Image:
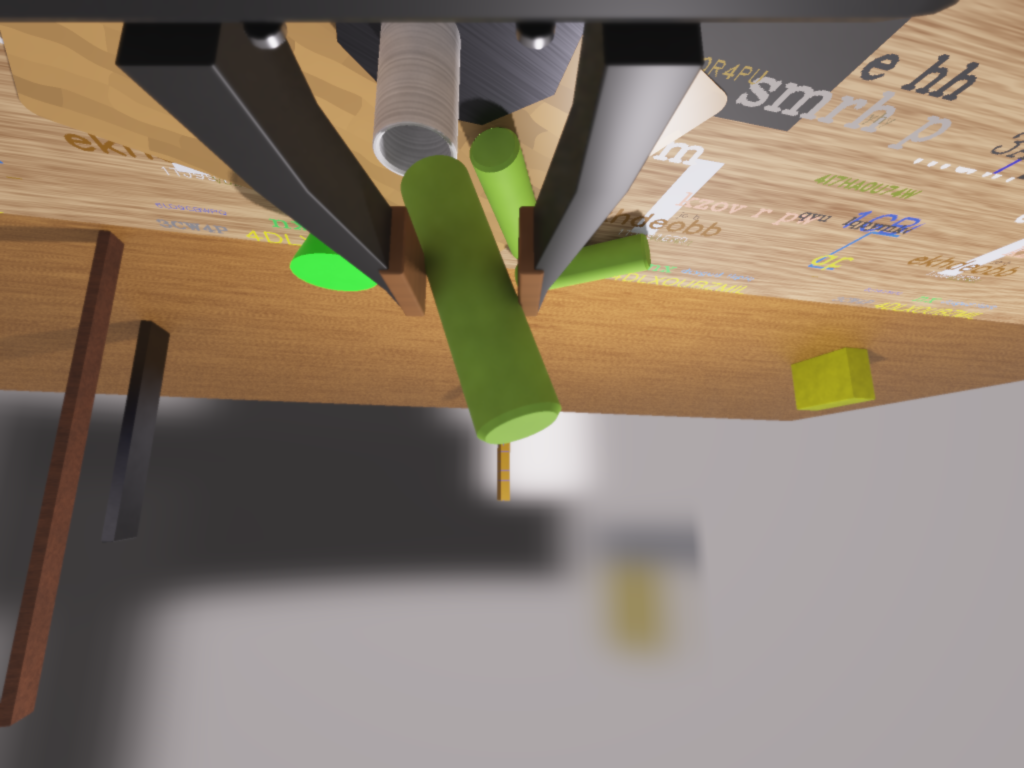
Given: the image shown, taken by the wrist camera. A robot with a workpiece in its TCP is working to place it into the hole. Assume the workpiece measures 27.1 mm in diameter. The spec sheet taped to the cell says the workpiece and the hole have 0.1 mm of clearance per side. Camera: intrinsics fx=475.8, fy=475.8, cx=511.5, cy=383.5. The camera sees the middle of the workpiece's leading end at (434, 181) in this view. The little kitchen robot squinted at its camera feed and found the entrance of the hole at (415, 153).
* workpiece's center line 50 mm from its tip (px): (470, 284)
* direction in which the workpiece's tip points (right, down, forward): [-0.31, -0.87, 0.37]
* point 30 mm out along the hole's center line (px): (411, 223)
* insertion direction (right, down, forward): [0.00, -0.98, 0.22]
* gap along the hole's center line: 11 mm
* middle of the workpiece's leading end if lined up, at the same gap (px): (414, 179)
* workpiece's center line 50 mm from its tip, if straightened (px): (429, 303)
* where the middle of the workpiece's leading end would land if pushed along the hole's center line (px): (435, 156)

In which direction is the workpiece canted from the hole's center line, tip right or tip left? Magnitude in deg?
left, 16 deg

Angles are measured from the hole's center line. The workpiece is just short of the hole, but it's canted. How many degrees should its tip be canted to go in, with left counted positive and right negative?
-16°

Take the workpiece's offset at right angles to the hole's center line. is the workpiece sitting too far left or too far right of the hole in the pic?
too far right

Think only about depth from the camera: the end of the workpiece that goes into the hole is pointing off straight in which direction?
Away from the camera

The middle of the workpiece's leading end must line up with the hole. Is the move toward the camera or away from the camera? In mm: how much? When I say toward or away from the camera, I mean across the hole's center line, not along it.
0 mm
